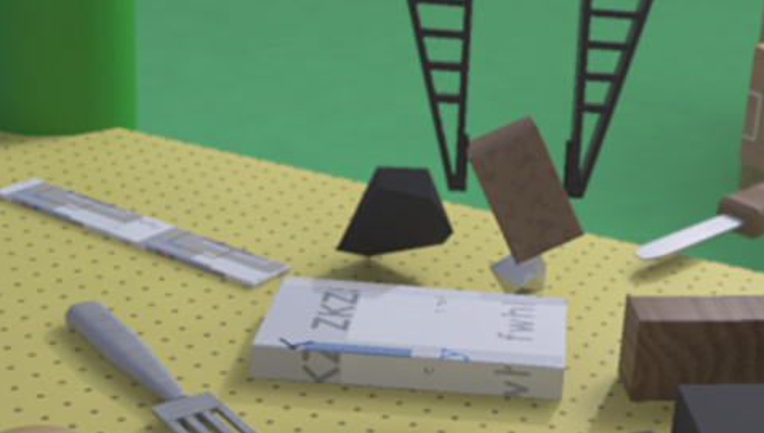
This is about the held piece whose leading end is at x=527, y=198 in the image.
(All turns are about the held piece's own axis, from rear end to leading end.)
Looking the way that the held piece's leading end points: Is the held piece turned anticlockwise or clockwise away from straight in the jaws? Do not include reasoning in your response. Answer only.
clockwise
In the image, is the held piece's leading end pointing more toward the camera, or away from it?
toward
